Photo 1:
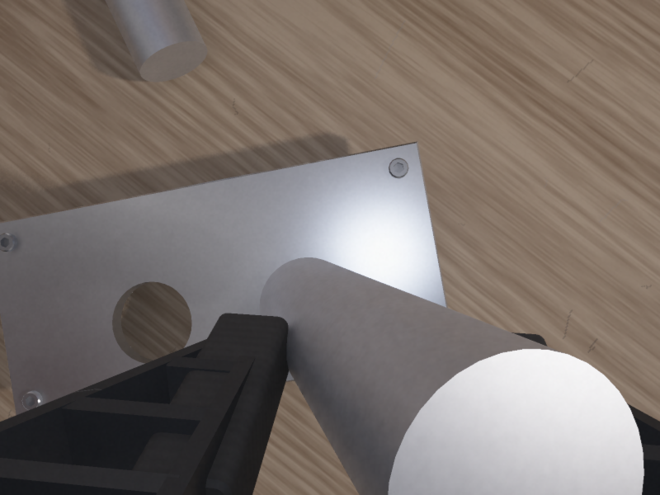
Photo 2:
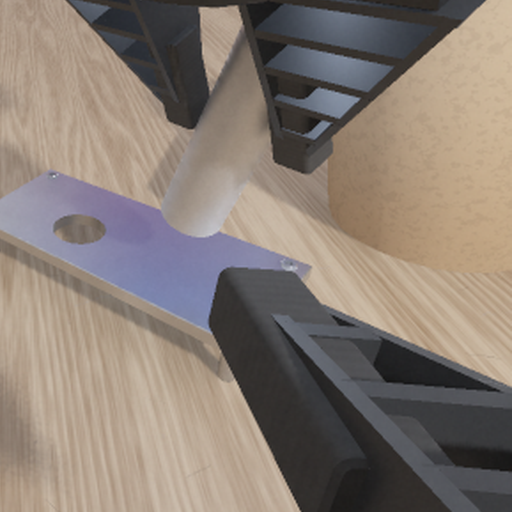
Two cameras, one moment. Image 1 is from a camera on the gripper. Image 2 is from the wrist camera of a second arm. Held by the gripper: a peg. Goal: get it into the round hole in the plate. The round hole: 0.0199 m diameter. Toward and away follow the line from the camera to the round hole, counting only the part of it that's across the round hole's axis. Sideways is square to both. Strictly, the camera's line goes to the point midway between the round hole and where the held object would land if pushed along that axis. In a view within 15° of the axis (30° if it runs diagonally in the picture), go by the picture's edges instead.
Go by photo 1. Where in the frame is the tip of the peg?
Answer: (307, 305)

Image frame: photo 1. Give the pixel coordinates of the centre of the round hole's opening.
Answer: (151, 322)

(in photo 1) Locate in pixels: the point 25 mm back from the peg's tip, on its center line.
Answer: (338, 332)

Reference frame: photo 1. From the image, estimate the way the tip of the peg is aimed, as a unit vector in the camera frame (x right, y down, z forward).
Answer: [-0.23, -0.06, 0.97]

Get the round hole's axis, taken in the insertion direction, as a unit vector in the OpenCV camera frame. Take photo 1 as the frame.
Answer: [0.09, 0.01, 1.00]

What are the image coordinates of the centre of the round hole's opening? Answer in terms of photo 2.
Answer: (79, 228)

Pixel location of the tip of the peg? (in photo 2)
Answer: (191, 213)

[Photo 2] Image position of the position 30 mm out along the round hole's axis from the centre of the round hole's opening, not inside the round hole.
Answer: (81, 158)

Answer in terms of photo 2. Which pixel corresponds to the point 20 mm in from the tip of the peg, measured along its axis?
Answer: (214, 168)

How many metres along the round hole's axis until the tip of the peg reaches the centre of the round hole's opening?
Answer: 0.024 m

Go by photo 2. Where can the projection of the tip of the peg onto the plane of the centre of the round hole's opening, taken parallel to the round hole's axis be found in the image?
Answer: (182, 275)

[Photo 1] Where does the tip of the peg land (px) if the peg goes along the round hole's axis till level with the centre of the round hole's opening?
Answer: (321, 296)

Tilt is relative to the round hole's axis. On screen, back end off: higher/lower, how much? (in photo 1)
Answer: Lower, 10.4°

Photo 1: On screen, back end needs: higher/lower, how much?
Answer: Higher, 10.4°

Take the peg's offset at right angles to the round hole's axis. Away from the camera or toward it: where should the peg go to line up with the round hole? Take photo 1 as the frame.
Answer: Away from it

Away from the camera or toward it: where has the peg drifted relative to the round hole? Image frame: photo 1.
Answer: Toward it

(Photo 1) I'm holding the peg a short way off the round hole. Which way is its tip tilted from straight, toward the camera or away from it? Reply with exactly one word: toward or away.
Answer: away

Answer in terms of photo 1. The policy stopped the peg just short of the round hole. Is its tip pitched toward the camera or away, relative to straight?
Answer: Its tip is pitched away from the camera.

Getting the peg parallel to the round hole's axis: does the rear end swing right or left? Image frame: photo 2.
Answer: Left

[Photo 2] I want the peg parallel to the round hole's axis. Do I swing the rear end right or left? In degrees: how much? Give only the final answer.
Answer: 11.2° left
